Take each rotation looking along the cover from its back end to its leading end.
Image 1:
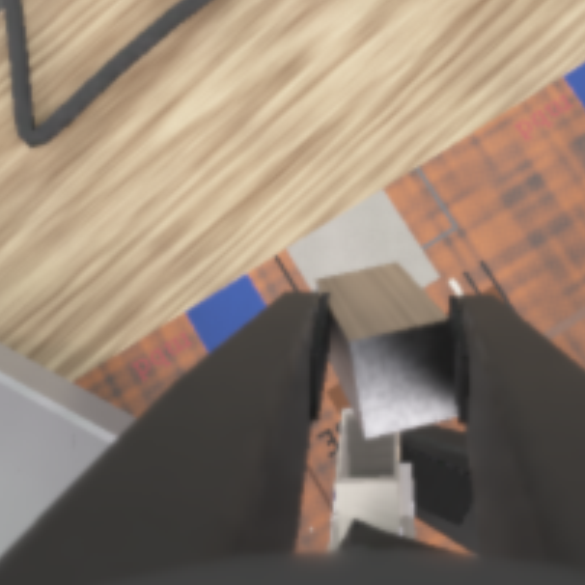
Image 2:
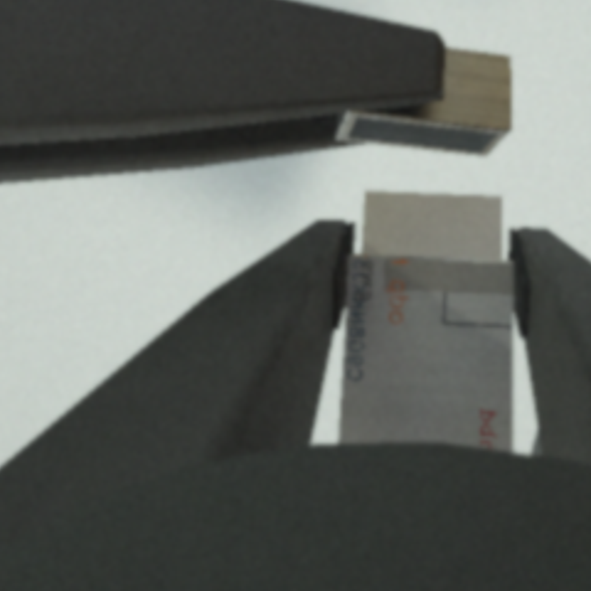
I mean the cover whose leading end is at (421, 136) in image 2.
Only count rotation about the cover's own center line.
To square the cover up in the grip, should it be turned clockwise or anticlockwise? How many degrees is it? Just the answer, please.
Clockwise, 14°
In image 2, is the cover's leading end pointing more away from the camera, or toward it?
Toward
